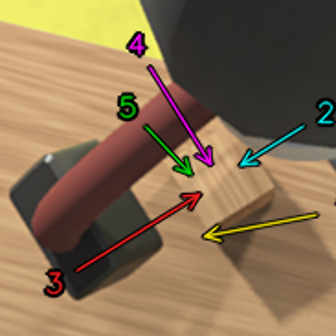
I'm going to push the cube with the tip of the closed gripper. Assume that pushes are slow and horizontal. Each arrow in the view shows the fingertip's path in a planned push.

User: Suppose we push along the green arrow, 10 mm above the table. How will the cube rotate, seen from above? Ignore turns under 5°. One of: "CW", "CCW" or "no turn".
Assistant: CCW
